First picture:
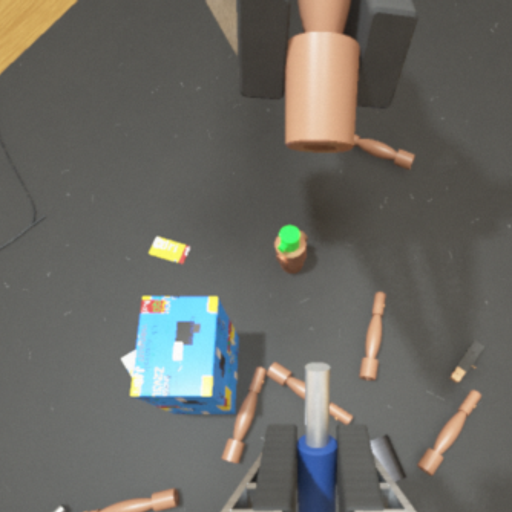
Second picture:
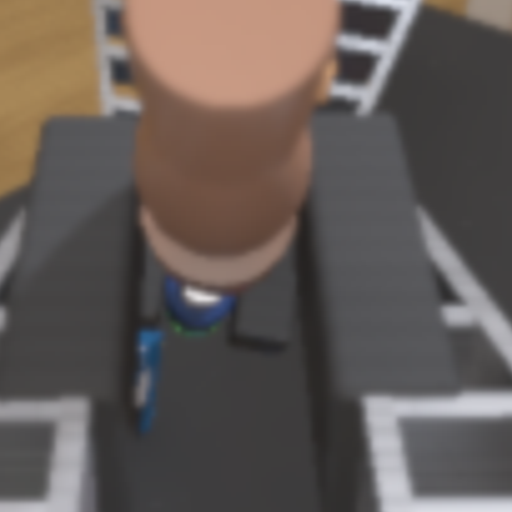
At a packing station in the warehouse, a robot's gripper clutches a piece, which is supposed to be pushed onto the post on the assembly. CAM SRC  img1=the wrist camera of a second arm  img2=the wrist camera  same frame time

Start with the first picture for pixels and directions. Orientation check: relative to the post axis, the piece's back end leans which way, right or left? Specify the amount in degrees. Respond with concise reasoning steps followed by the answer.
Leading end at (319, 147)
20 mm back along its center line: (323, 15)
If it were straight, that would be at (320, 15)
The difference has a component of 3.4 px right
At about 5.83 px/mm, that's 3.4 / 5.83 = 0.6 mm
Its back end leans asin(0.6 / 20) = 2° that way, so its leading end points left
So: 2° right

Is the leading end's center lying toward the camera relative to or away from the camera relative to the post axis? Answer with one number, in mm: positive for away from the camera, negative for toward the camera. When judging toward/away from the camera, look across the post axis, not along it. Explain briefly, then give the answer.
Leading end at (319, 147), post at (317, 367)
Gap along the axis ≈ 45.7 mm
Pushed straight on, it lands at (318, 369)
Its miss has a component of 2.5 px toward the camera
Scale that way ≈ 1.55 px/mm
Offset = 2.5 / 1.55 = 1.6 mm
So: -1.6
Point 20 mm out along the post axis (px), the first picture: (317, 282)
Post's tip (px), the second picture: (204, 277)
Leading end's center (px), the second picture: (217, 225)
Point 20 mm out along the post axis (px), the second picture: (209, 264)
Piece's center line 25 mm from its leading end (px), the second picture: (220, 187)
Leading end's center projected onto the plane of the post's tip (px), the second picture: (205, 264)

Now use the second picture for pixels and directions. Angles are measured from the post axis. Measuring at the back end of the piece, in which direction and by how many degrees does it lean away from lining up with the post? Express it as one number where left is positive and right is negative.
+2°

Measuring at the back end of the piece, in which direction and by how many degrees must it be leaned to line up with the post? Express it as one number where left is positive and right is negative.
-2°
